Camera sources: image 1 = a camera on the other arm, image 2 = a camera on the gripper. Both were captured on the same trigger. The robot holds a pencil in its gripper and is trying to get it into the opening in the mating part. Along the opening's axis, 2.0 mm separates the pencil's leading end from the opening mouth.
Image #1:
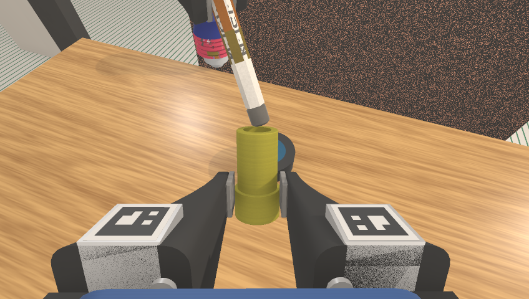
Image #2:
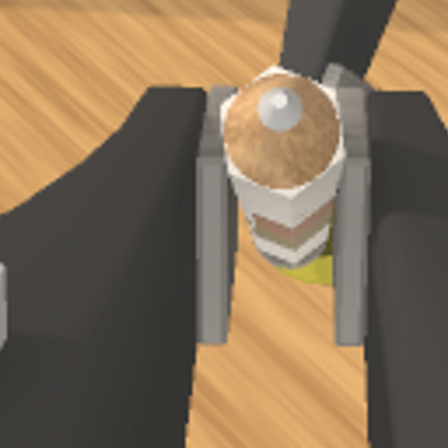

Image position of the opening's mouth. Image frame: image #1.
[257, 129]
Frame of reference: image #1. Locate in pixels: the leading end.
[261, 123]
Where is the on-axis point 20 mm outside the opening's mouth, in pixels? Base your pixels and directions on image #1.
[257, 85]
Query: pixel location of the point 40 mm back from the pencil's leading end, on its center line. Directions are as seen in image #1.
[232, 36]
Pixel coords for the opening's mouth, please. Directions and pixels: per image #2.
[321, 202]
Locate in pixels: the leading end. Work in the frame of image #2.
[290, 230]
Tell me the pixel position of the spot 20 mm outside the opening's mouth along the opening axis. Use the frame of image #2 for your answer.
[262, 186]
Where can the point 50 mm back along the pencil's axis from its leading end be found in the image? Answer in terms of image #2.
[286, 182]
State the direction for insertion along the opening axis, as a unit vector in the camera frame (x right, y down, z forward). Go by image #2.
[0.30, 0.22, 0.93]
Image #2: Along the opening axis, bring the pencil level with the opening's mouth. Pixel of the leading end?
[295, 231]
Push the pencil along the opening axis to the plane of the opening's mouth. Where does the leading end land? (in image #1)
[261, 127]
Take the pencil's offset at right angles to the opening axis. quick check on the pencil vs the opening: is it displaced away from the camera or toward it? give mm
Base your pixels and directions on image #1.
away from the camera, 4.4 mm
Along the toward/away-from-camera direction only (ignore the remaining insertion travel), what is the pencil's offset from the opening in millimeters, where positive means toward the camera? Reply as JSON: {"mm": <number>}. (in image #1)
{"mm": -4.4}
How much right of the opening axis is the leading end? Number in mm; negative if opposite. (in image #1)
1.8
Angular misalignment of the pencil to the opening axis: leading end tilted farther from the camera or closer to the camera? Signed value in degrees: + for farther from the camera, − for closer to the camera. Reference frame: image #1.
8
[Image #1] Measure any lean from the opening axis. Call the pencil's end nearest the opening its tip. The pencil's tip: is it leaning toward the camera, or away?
away
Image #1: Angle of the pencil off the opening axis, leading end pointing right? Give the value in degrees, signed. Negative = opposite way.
18
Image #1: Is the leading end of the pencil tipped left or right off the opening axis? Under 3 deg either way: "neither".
Right
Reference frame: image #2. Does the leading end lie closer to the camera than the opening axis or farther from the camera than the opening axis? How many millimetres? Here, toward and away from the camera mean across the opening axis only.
Farther, 2.3 mm
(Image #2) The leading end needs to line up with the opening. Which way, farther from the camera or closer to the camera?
Closer
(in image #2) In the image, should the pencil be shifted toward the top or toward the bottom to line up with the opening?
Toward the top
